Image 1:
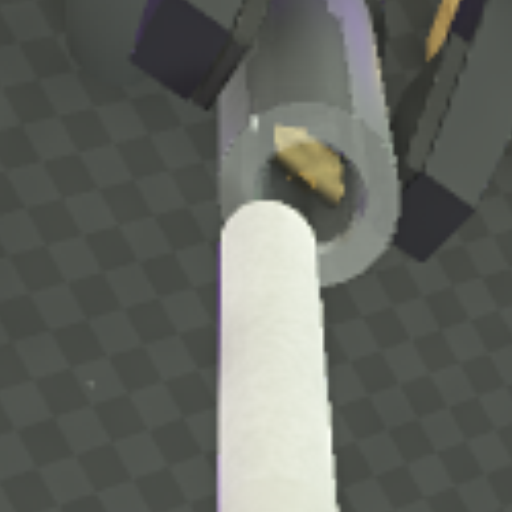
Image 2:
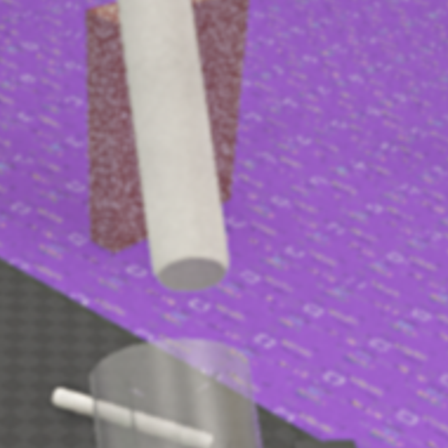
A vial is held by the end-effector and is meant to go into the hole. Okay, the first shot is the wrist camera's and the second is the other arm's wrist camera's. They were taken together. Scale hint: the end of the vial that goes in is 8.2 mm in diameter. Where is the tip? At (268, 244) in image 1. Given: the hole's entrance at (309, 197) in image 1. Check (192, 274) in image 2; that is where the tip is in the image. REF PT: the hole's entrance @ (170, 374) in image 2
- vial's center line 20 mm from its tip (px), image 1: (272, 354)
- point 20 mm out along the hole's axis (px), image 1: (317, 296)
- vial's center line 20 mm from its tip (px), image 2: (169, 109)
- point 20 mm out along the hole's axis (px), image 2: (147, 200)
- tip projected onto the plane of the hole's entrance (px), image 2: (206, 376)
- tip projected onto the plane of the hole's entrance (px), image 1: (266, 189)
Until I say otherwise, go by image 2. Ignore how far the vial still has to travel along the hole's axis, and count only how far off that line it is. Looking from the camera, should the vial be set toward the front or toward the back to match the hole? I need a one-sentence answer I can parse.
It should be set toward the front.
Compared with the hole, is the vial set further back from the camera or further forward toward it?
Further back
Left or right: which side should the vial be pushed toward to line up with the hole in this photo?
left
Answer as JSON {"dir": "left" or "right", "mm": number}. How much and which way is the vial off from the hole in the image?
{"dir": "right", "mm": 3.7}
